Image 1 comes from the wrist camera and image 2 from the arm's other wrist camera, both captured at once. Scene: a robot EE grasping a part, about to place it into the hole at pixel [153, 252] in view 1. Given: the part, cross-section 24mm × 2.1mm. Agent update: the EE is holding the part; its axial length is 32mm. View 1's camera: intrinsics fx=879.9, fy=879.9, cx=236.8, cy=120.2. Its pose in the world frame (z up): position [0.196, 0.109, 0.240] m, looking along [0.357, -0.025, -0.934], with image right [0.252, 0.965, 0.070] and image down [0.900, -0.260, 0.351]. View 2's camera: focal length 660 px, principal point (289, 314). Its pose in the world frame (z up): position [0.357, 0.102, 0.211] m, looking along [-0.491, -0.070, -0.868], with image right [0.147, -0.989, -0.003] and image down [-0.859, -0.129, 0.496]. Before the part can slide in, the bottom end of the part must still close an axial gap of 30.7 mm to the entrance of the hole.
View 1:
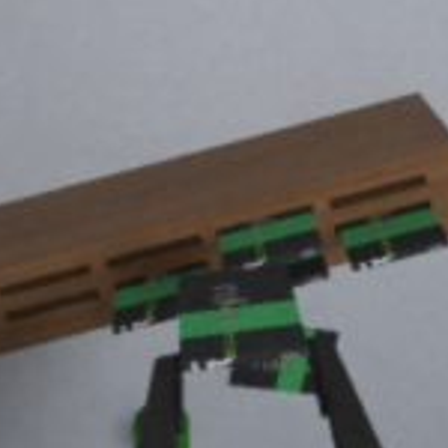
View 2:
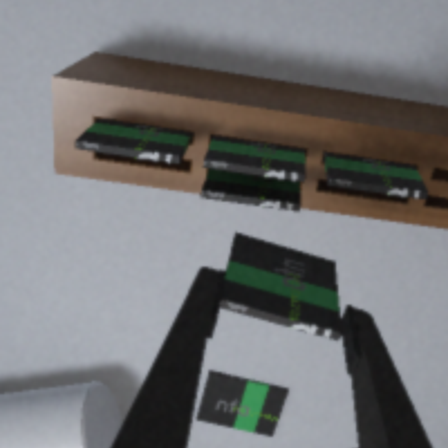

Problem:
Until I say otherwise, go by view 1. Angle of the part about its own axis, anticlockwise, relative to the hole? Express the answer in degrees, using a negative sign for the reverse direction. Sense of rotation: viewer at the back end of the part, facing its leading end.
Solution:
-9

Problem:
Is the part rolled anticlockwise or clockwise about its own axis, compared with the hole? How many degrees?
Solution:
Clockwise, 9°

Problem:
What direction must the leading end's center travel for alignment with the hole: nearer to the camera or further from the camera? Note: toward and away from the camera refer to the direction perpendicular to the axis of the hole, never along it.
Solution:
Further

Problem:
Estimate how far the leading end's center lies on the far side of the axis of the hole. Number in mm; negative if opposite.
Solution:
-11
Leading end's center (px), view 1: (231, 273)
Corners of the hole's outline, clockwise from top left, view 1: (105, 260), (199, 235), (202, 245), (108, 270)
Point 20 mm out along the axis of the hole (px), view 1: (152, 294)
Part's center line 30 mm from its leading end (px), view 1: (244, 353)
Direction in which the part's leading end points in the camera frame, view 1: [-0.08, -0.34, 0.94]
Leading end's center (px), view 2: (284, 250)
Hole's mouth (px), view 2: (364, 191)
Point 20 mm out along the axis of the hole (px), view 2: (371, 219)
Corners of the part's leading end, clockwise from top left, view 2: (235, 231), (335, 260), (332, 268), (233, 239)
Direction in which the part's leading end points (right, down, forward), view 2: [0.02, -0.50, 0.87]
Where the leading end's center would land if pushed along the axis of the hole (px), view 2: (285, 203)
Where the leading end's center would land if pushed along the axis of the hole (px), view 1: (224, 210)

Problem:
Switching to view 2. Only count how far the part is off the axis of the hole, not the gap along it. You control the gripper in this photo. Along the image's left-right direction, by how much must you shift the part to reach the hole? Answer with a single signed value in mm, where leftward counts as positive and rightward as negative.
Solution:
-21 mm
